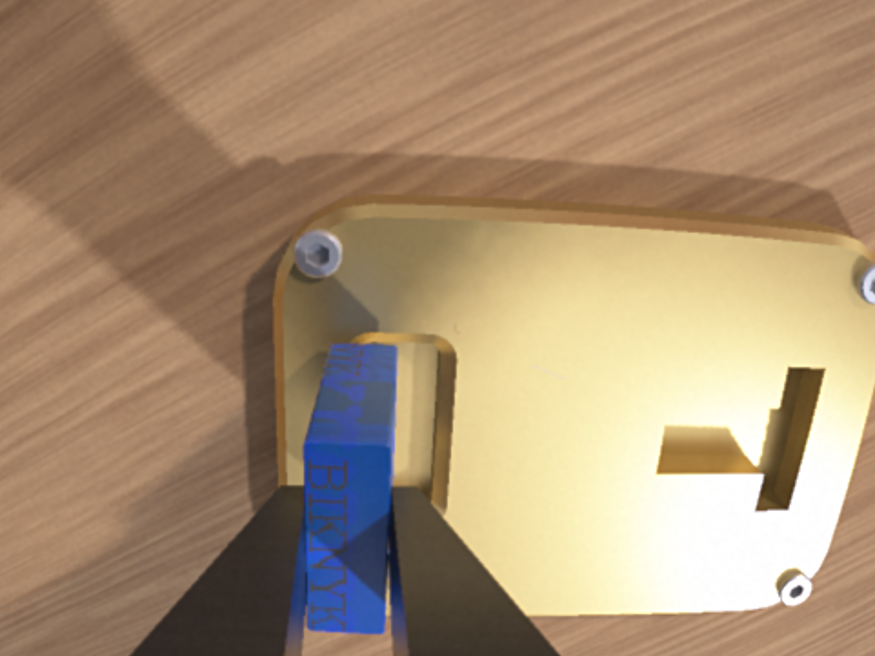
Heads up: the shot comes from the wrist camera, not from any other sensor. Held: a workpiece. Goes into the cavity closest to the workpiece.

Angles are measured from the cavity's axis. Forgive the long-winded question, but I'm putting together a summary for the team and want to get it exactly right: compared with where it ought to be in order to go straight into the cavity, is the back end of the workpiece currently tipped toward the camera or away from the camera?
Toward
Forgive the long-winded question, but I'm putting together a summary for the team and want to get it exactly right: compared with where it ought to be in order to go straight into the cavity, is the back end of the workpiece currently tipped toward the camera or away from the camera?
Toward
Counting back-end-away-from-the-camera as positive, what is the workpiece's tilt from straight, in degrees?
-2 degrees
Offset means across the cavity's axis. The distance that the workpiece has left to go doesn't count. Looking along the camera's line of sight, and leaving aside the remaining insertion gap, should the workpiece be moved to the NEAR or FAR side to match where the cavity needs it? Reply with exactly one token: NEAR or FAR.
FAR
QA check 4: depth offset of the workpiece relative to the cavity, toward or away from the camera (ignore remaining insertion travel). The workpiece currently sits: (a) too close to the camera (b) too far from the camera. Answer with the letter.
a
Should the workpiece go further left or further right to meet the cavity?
right
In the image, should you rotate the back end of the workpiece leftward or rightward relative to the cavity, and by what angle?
Rightward, 3°
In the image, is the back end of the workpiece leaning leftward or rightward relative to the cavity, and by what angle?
Leftward, 3°
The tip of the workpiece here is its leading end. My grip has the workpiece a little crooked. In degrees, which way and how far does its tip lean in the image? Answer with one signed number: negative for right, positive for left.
-3°
